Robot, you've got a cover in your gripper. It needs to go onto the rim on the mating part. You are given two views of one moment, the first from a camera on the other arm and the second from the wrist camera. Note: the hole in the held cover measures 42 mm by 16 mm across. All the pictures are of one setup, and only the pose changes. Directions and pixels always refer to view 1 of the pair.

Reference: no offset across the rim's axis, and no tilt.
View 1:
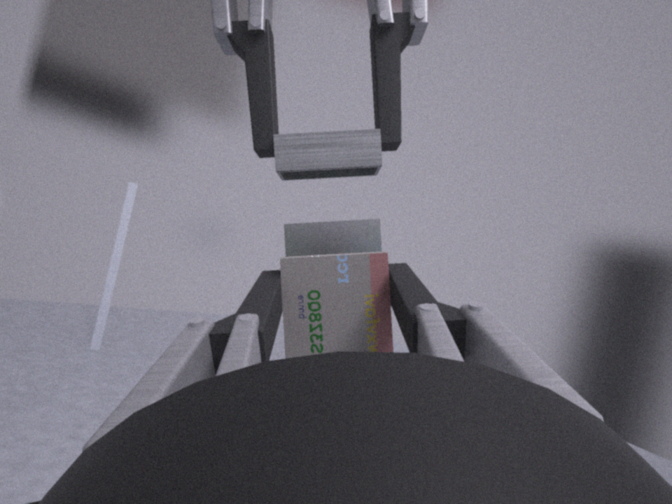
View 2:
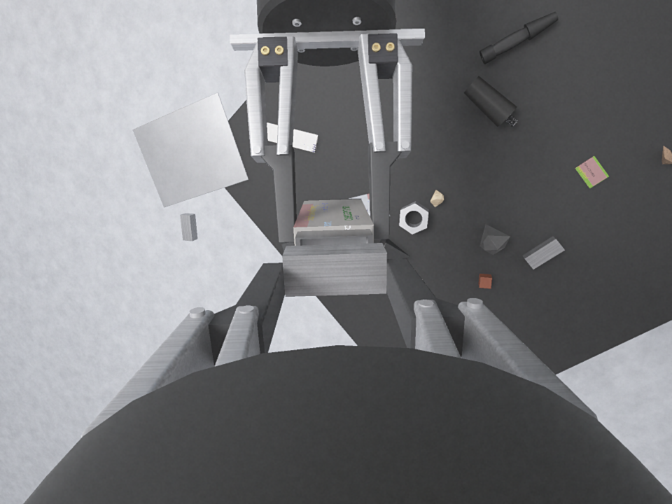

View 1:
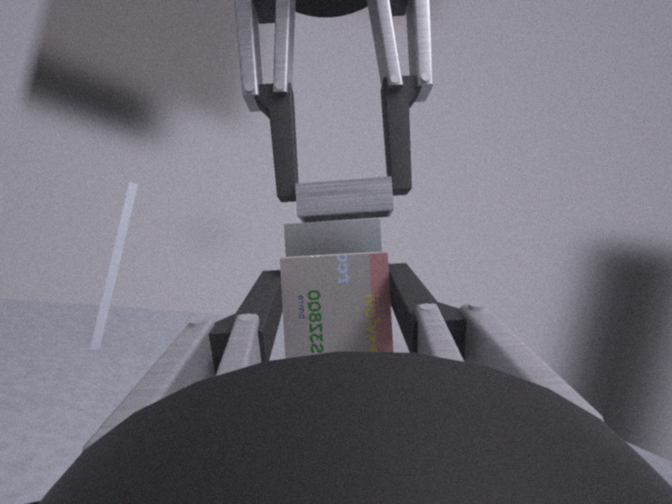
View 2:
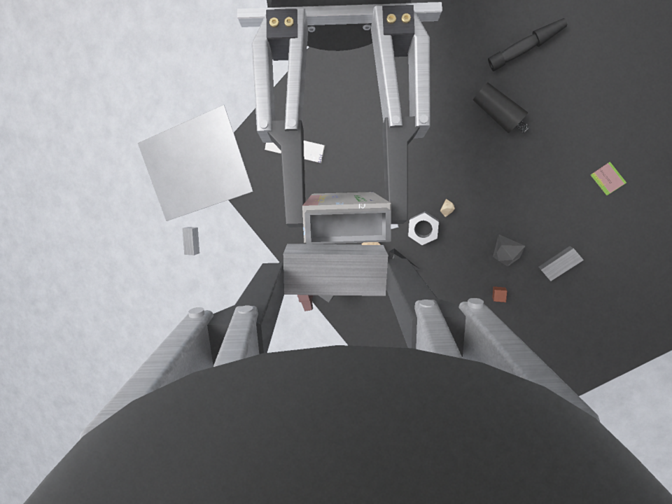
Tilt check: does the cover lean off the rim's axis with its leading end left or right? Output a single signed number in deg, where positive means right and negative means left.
0
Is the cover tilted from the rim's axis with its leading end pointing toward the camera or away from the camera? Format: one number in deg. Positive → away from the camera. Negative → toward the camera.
-5
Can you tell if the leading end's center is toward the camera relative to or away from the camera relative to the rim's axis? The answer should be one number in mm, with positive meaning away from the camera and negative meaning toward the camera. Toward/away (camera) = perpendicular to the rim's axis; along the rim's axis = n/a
16.6
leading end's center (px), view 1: (345, 216)
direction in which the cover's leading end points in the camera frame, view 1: [0.06, 0.99, -0.09]

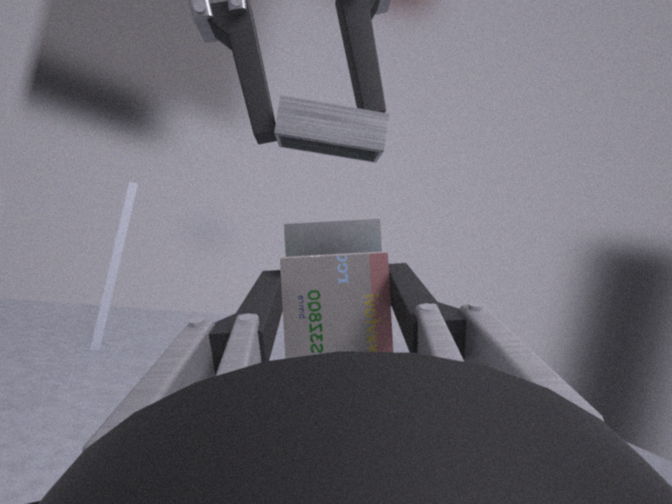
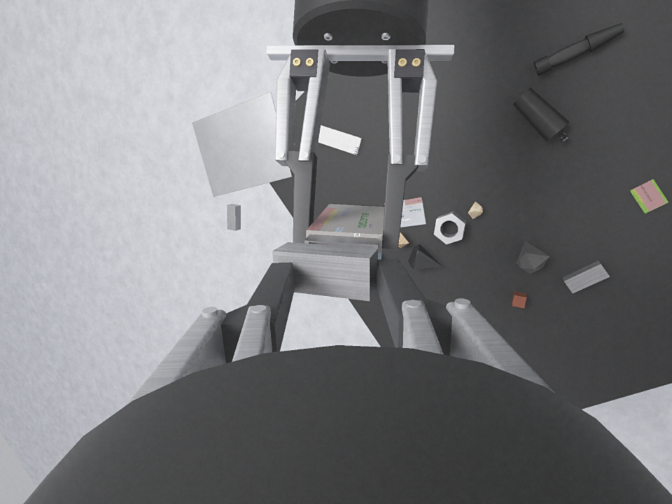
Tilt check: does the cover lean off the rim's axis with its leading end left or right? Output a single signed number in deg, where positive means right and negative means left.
-12
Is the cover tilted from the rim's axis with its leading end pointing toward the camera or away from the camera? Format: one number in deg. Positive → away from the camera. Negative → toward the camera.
0
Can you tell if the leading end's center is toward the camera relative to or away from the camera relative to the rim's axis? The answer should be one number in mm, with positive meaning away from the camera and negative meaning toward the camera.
-5.6
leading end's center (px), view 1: (328, 149)
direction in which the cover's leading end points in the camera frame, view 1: [-0.15, 0.99, -0.02]
